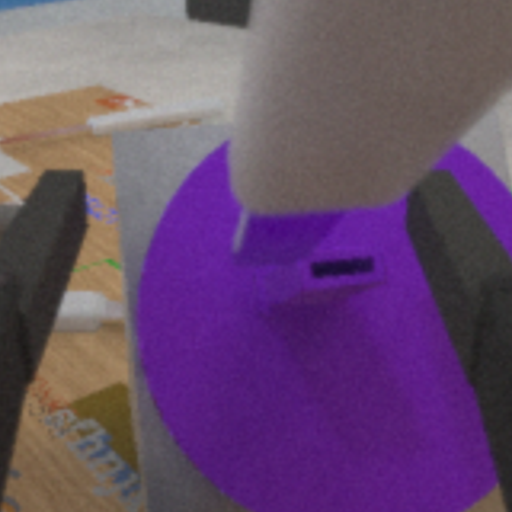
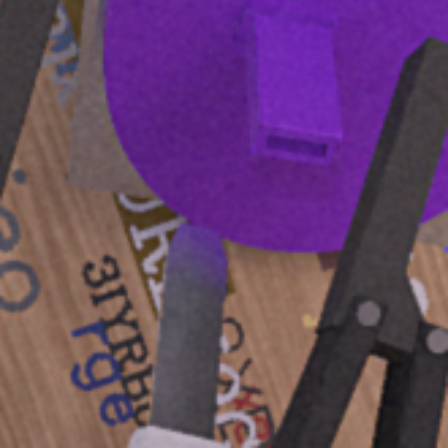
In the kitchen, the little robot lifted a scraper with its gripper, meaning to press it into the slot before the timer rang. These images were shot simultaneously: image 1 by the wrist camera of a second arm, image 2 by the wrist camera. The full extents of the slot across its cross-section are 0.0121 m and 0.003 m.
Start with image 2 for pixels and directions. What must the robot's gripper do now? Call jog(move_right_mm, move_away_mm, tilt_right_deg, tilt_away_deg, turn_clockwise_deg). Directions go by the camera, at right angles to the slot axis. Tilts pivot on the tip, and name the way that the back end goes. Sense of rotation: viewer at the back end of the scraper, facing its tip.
jog(19.1, 5.5, 5, 4, -2)
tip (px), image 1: (265, 263)
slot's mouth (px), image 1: (342, 267)
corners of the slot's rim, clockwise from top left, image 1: (310, 262), (372, 256), (375, 272), (312, 278)
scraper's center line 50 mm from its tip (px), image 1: (311, 177)
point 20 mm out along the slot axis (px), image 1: (376, 250)
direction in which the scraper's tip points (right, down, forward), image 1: [-0.04, 0.24, 0.97]
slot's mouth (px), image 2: (296, 146)
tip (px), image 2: (199, 228)
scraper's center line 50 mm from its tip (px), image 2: (180, 430)
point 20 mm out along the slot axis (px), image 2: (302, 218)
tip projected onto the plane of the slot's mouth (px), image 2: (196, 133)
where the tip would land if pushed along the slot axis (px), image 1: (238, 283)
